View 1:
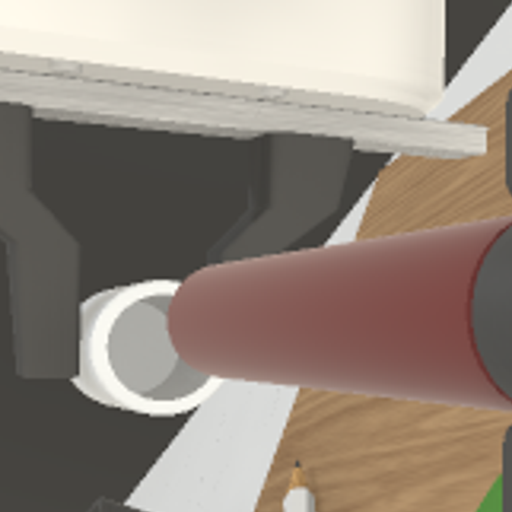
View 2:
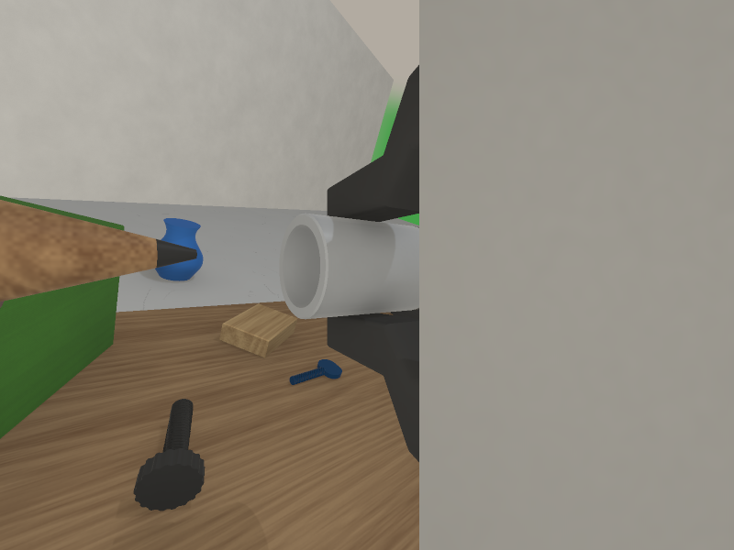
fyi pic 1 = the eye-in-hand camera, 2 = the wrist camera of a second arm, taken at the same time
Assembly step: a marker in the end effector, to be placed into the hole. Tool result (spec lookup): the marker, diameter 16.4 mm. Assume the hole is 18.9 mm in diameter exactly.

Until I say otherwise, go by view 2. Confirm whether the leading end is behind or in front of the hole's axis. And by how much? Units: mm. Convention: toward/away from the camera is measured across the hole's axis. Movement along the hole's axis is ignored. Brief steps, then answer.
Leading end at (196, 254), hole at (299, 266)
Gap along the axis ≈ 22.2 mm
Pushed straight in, it lands at (308, 257)
Its miss has a component of 8.3 px toward the viewer
Scale that way ≈ 2.07 px/mm
Offset = 8.3 / 2.07 = 4.0 mm
=> 4.0 mm in front
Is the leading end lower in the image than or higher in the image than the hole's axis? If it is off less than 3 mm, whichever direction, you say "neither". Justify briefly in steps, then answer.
Leading end at (196, 254), hole at (299, 266)
Gap along the axis ≈ 22.2 mm
Pushed straight in, it lands at (308, 257)
Its miss has a component of 8.6 px toward the top of the picture
Scale that way ≈ 4.5 px/mm
Offset = 8.6 / 4.5 = 1.9 mm
=> neither
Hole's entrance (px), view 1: (164, 347)
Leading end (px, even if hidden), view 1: (184, 322)
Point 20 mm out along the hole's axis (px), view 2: (204, 264)
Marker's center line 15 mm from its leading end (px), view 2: (87, 252)
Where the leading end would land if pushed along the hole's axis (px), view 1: (154, 324)
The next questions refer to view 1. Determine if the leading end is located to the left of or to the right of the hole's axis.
Left
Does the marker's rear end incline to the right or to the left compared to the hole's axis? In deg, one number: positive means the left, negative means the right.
-1
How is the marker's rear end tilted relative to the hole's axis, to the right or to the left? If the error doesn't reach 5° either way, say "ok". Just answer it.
ok
